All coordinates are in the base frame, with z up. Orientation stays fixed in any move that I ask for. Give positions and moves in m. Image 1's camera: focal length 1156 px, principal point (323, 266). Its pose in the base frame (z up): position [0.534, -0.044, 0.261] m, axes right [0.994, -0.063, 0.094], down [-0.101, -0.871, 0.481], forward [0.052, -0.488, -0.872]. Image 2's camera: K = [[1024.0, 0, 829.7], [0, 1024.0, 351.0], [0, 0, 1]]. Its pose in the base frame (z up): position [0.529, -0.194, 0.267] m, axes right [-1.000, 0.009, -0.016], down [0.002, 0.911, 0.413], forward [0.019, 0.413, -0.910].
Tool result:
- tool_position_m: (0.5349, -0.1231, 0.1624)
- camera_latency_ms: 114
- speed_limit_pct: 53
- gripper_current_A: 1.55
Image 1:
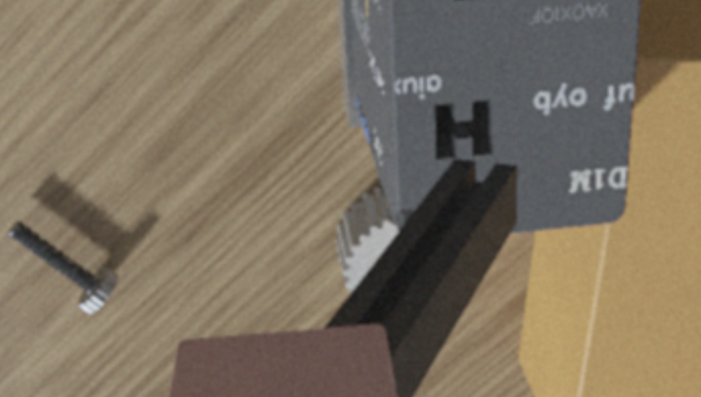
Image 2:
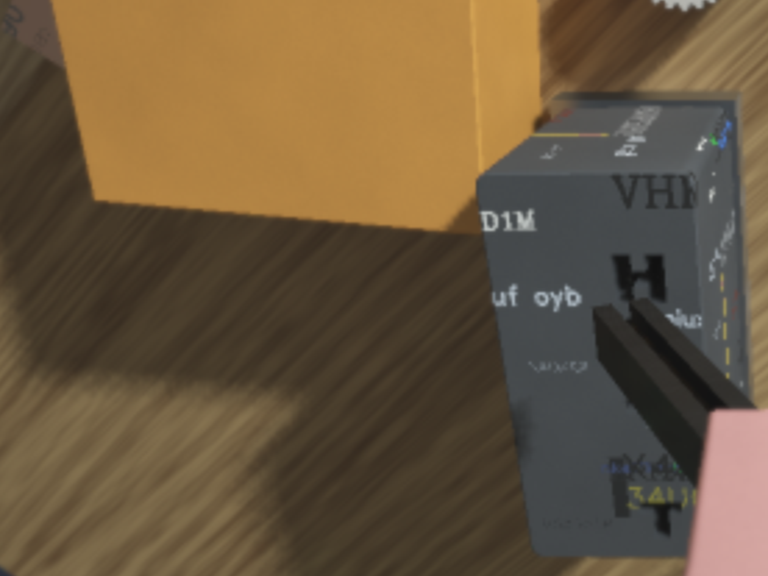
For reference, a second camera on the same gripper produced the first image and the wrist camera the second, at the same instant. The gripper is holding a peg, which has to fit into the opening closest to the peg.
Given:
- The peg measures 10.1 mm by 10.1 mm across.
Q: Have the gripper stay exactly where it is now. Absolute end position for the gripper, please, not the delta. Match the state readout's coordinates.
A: (0.5349, -0.1231, 0.1624)
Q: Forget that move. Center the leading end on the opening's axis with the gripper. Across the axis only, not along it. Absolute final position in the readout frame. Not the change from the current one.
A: (0.5366, -0.1231, 0.1624)
